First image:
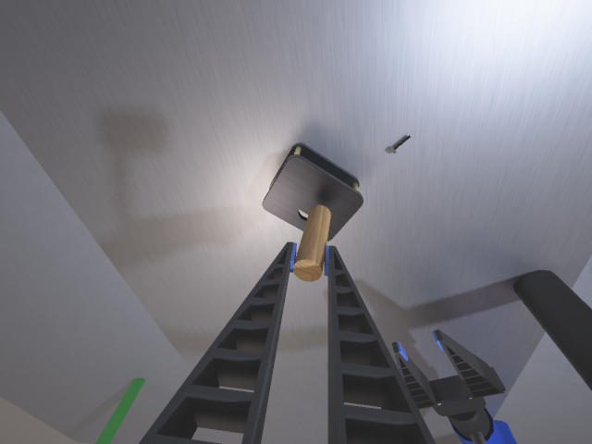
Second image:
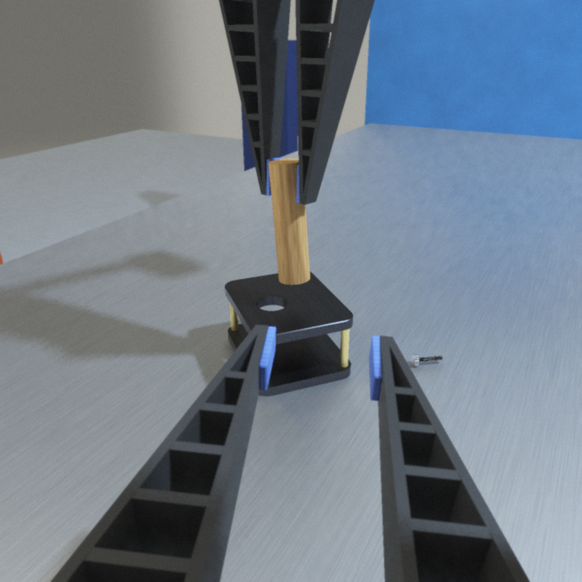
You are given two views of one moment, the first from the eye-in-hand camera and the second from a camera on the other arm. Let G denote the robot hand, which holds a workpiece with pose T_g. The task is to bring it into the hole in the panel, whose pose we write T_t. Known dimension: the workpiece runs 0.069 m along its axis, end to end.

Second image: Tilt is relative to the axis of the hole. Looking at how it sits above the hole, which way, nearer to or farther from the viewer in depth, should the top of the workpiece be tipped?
Toward the viewer

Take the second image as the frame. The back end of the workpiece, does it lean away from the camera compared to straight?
Yes

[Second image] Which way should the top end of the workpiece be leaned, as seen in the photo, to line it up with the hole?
Right

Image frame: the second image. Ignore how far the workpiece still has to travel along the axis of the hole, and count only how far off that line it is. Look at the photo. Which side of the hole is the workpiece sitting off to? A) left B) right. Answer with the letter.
B

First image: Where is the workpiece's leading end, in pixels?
(319, 214)

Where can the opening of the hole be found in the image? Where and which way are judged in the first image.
(308, 212)

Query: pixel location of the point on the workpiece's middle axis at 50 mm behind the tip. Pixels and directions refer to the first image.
(311, 251)

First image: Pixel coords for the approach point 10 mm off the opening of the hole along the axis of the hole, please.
(307, 218)

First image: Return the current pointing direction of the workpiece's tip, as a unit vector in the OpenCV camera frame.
[0.19, -0.53, 0.82]

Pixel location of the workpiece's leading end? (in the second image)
(294, 278)

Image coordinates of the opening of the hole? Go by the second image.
(272, 303)

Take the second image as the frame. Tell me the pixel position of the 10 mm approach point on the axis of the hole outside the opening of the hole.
(271, 288)

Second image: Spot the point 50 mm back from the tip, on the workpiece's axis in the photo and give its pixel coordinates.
(288, 196)

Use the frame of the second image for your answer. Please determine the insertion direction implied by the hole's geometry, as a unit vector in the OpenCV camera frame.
[0.01, 0.90, 0.43]

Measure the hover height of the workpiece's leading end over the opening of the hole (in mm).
16.4 mm

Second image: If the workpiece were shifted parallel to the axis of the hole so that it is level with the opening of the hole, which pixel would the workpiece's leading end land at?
(294, 303)

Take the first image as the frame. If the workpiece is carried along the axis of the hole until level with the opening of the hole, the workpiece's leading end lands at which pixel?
(320, 205)

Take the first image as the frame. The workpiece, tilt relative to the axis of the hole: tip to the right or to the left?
right

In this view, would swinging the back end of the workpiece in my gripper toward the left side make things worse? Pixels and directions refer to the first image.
Yes
